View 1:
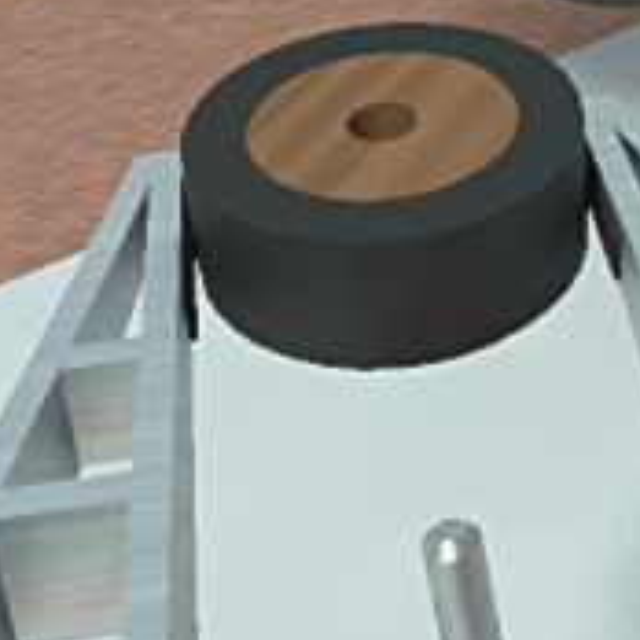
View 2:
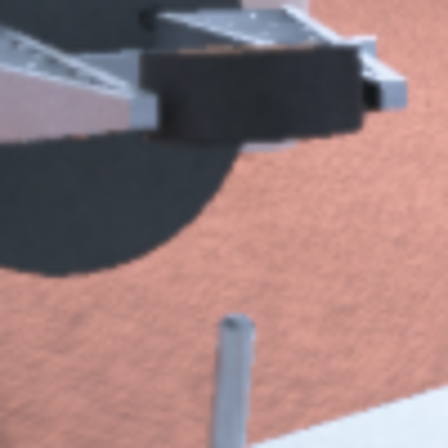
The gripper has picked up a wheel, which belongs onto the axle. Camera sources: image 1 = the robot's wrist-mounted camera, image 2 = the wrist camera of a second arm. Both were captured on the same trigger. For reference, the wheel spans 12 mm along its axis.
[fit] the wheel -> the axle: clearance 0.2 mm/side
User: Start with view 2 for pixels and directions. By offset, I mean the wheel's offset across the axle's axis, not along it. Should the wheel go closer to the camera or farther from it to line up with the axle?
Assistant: Farther

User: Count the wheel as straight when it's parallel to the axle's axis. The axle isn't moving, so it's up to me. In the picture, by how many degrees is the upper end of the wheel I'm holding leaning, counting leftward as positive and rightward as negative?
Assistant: 7°

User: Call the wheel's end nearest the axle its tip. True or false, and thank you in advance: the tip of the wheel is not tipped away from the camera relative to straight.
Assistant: True
